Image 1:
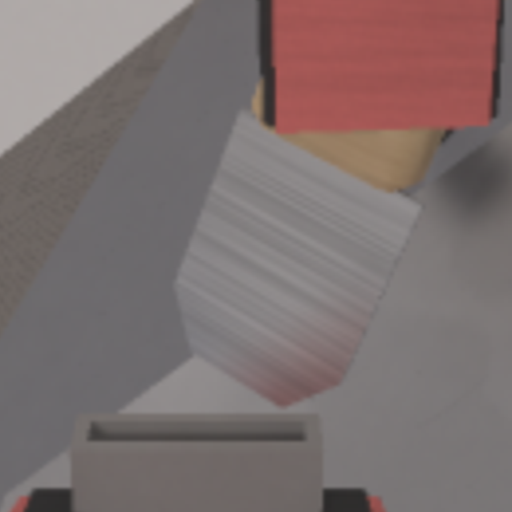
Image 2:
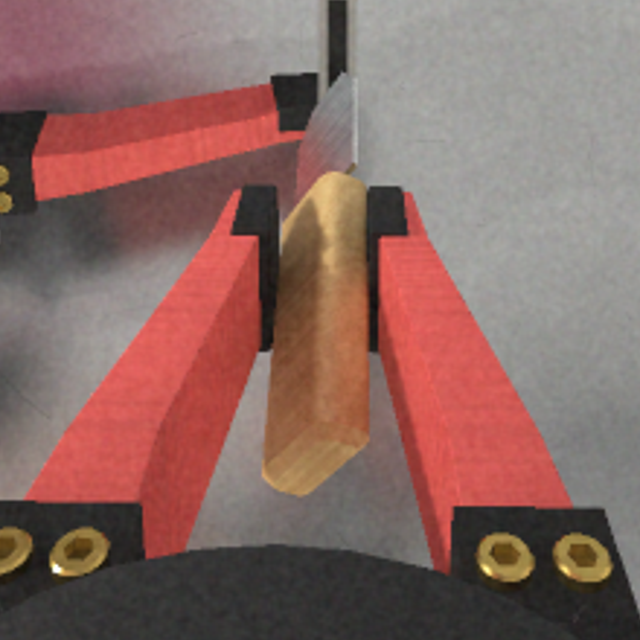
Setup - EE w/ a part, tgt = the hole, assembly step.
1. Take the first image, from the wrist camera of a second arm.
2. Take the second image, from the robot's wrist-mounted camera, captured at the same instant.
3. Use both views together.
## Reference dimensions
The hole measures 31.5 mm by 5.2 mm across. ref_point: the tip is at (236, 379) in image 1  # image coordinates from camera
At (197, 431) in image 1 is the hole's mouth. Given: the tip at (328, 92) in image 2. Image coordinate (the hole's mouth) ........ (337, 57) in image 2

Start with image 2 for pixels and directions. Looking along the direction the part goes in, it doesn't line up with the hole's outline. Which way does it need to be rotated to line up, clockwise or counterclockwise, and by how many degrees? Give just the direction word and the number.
counterclockwise 29.2

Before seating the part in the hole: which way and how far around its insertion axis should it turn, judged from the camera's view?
counterclockwise 29.2°

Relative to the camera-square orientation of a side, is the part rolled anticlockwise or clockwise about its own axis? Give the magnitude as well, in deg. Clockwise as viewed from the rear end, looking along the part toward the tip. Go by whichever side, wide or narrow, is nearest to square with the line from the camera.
clockwise, 27.1 deg

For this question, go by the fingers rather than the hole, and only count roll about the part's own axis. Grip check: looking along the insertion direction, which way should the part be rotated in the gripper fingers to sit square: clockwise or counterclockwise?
Counterclockwise

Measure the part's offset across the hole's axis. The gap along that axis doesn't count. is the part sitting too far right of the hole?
no

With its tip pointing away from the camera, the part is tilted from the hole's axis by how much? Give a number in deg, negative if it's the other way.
-19.9

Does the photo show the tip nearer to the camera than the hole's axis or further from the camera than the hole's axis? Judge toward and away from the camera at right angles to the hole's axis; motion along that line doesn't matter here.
further
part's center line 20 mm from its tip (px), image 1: (287, 258)
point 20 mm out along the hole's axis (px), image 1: (195, 309)
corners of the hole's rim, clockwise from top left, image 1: (91, 422), (305, 422), (307, 441), (87, 441)
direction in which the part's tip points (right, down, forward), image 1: [-0.34, 0.86, 0.38]
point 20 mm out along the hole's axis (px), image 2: (336, 86)
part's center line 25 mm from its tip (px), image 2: (325, 166)
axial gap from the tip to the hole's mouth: 10 mm
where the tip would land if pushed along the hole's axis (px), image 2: (329, 77)
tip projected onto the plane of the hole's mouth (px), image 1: (236, 440)

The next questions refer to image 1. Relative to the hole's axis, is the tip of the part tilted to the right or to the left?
left
